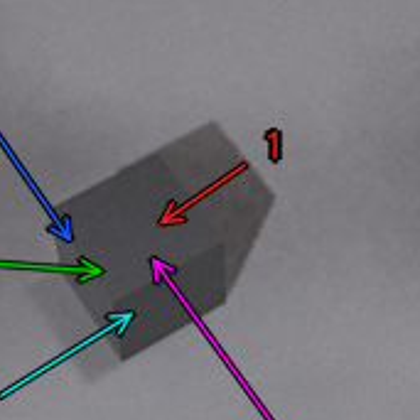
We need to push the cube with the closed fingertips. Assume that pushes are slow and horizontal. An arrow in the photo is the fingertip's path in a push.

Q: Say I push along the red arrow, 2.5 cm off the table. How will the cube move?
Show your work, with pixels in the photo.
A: The push goes from (244, 165) to (162, 222).
In the photo, it goes mostly left.
The center of mass is at (139, 257). Projected to the push's height, it's at (137, 236).
The push's line passes through the center of mass.
Pushing left, through the center of mass, slides it with almost no turn.
Answer: It slides along with almost no turn.
